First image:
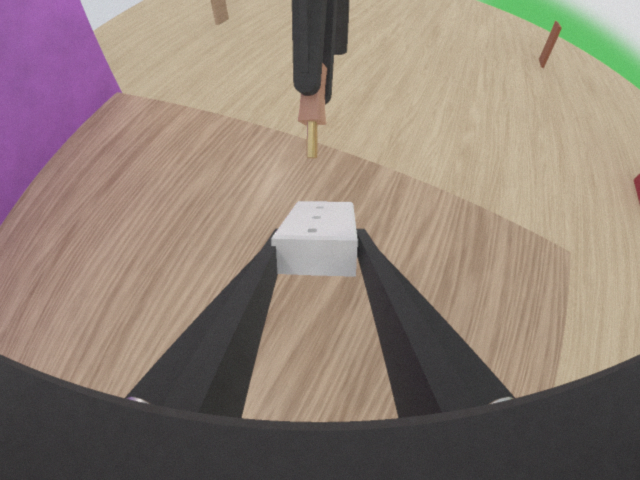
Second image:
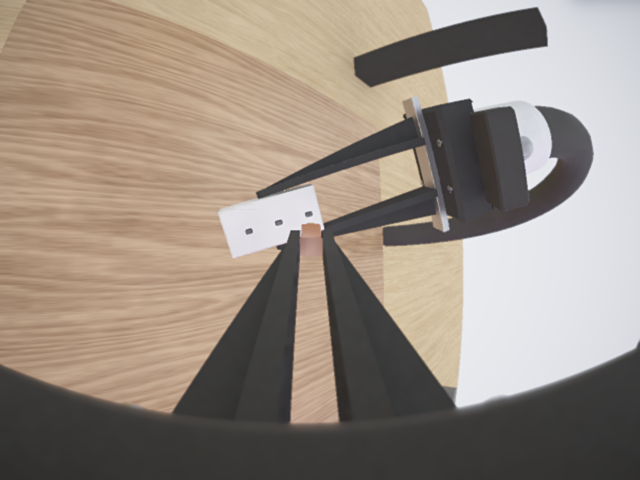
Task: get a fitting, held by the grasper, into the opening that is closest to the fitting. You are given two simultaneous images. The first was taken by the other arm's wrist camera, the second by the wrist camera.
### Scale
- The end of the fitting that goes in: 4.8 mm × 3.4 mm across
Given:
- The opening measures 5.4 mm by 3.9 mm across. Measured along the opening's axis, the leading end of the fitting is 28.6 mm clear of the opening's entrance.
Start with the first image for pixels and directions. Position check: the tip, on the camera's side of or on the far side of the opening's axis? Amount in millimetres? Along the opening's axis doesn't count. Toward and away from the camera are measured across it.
3.6 mm to the far side
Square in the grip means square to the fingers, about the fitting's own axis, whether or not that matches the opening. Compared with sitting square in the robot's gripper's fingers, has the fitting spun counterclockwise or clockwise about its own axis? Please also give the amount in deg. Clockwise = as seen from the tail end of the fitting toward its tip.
Hard to tell from this view: probably between 23° clockwise and 10° counterclockwise. I'd look again from closer, or from another side.
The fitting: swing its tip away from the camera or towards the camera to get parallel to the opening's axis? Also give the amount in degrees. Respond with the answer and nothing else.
10° away
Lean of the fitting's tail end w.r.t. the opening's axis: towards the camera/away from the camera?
away
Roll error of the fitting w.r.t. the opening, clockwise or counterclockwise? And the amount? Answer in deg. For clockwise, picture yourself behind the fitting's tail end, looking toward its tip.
Can't tell exactly from this view: somewhere between 24° clockwise and 9° counterclockwise. A closer look or another angle would help.
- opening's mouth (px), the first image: (312, 230)
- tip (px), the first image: (311, 157)
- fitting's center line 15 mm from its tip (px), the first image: (312, 120)
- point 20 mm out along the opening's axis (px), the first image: (311, 180)
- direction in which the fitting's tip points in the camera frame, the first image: [-0.01, 0.99, 0.16]
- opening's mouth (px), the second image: (308, 214)
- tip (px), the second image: (310, 225)
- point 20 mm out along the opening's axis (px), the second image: (314, 220)
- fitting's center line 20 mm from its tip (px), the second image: (310, 235)
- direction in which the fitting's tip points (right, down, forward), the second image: [-0.03, -0.30, 0.95]
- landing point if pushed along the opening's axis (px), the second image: (303, 216)
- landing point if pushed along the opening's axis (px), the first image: (312, 227)
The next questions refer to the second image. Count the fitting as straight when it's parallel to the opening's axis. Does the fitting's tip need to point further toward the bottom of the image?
Yes
